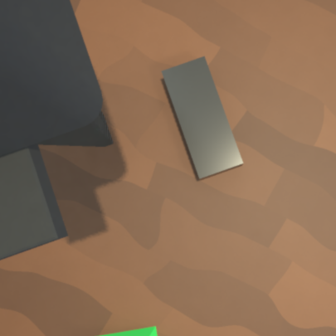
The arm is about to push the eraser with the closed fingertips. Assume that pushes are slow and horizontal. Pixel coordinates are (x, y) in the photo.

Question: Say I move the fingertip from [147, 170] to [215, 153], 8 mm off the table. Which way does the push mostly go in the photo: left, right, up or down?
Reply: right

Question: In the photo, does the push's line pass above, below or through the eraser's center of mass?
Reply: Below it

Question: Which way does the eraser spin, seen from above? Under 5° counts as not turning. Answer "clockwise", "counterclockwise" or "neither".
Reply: counterclockwise
